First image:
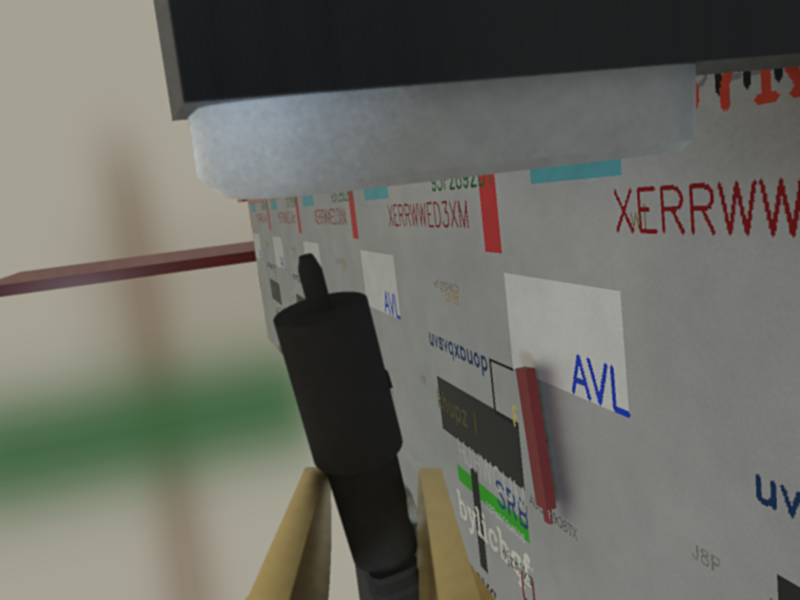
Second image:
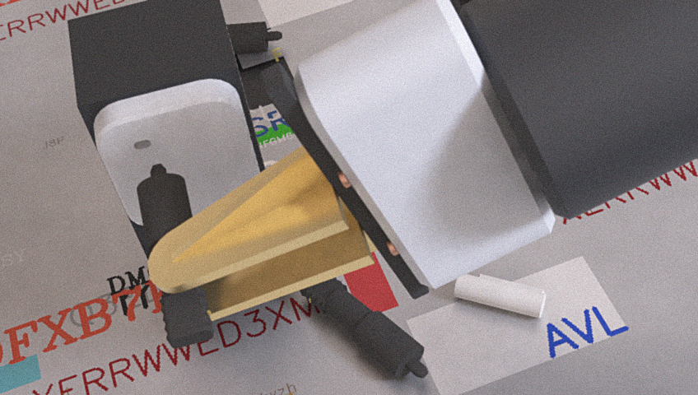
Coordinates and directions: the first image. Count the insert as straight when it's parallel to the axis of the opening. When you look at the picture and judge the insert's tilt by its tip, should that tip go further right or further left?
The tip should go further right.
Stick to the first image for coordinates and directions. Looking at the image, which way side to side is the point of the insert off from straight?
Left
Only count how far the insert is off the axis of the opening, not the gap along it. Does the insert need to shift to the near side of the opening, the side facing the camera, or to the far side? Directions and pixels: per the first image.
far
